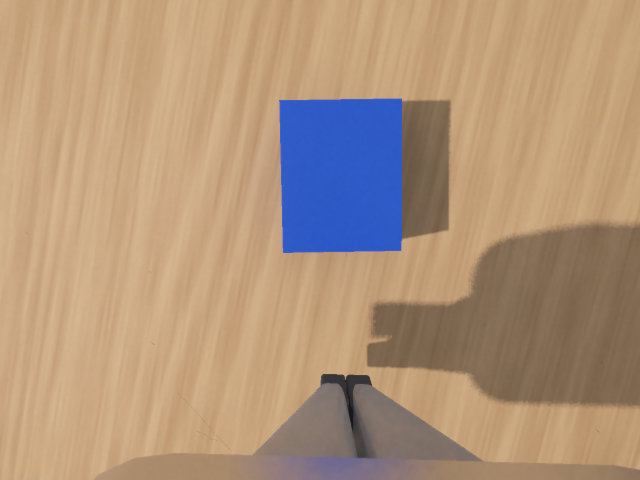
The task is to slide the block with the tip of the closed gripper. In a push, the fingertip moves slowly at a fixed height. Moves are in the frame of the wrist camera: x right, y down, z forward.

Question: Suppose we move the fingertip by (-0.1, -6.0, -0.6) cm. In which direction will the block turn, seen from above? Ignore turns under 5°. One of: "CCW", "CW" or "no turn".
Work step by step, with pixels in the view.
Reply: The push goes from (345, 387) to (341, 188).
In the view, it goes mostly up.
The center of mass is at (339, 178).
The push's line passes through the center of mass.
Pushing up, through the center of mass, slides it with almost no turn.
Answer: no turn

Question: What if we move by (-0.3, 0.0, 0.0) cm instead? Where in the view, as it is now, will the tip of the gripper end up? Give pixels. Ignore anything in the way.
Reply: (334, 387)

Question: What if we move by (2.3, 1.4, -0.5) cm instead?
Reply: (425, 439)

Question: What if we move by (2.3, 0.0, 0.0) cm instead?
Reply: (420, 387)
